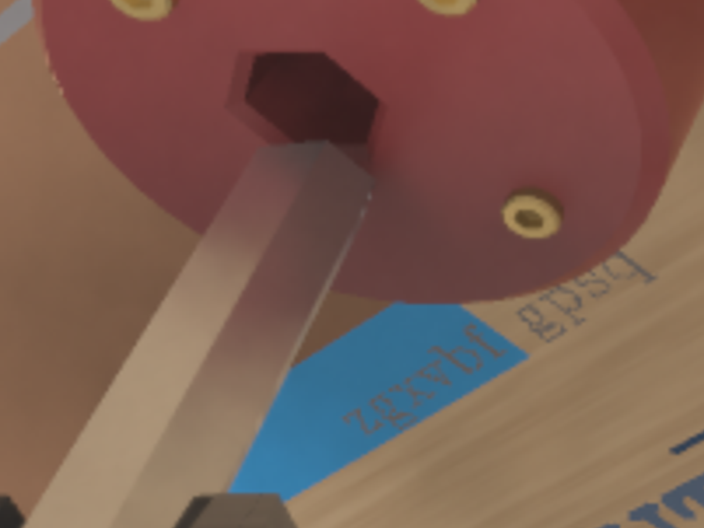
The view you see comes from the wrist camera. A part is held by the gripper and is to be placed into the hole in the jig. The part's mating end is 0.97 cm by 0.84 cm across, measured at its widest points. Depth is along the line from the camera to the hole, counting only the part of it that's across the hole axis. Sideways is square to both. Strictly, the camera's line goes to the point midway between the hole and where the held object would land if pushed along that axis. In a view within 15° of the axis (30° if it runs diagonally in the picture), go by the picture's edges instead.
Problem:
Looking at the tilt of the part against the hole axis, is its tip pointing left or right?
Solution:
left
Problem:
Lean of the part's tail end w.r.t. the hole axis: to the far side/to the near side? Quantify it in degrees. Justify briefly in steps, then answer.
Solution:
If it were straight, the part would be seen about 50° from end-on
It's seen about 41° from end-on
Its tail end leans 50 - 41 = 9° to the near side, so its tip points to the far side
Answer: near side, 9°
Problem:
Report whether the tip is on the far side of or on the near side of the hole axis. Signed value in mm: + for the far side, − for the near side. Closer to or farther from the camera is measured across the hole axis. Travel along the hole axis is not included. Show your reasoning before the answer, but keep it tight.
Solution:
Tip at (312,183), hole at (306,107)
Gap along the axis ≈ 2.5 mm
Pushed straight in, it lands at (327,162)
Its miss has a component of 38.3 px to the far side
Scale that way ≈ 9.12 px/mm
Offset = 38.3 / 9.12 = 4.2 mm
Answer: 4.2
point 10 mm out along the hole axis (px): (237,195)
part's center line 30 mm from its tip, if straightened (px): (78,502)
